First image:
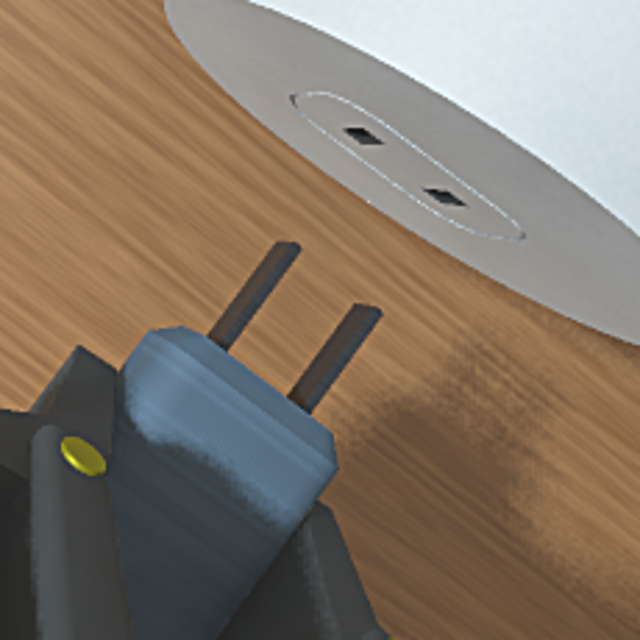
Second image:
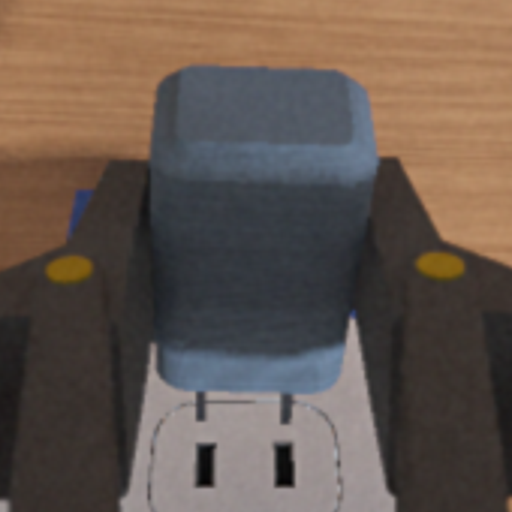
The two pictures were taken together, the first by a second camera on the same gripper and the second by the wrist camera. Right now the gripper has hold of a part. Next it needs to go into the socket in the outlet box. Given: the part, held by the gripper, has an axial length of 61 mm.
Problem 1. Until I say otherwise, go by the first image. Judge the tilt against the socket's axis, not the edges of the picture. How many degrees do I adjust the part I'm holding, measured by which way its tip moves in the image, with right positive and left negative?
-1.6°
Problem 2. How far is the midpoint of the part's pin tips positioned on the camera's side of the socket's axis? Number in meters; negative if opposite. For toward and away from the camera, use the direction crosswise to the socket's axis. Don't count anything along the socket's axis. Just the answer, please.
0.000
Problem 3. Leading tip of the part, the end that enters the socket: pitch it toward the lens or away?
Toward the lens
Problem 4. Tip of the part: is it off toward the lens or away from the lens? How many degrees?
Away from the lens, 5.3°
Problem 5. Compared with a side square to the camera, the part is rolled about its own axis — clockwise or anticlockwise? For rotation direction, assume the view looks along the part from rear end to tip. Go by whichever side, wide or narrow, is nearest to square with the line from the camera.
Clockwise
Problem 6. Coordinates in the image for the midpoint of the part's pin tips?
(330, 275)
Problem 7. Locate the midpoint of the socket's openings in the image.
(403, 167)
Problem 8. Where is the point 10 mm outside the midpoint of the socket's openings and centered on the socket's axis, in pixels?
(356, 236)
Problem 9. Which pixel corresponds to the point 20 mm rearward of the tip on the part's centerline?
(232, 410)
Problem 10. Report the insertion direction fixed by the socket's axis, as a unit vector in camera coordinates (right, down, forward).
[0.56, -0.83, -0.04]
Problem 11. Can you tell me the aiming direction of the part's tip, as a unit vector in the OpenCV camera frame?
[0.59, -0.80, 0.05]
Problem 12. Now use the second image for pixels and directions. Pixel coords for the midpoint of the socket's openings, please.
(244, 464)
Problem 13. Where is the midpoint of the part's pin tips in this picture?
(243, 405)
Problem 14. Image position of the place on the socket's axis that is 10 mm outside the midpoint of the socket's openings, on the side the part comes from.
(243, 425)
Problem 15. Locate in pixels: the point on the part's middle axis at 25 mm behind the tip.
(250, 302)
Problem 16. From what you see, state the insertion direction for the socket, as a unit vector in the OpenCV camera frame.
[0.02, 0.83, 0.56]
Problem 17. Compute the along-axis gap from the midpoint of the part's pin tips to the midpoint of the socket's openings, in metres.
0.016
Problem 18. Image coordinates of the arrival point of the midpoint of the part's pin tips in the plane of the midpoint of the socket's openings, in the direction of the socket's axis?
(244, 466)
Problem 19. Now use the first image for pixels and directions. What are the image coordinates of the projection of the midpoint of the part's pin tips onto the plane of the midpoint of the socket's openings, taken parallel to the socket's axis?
(405, 167)
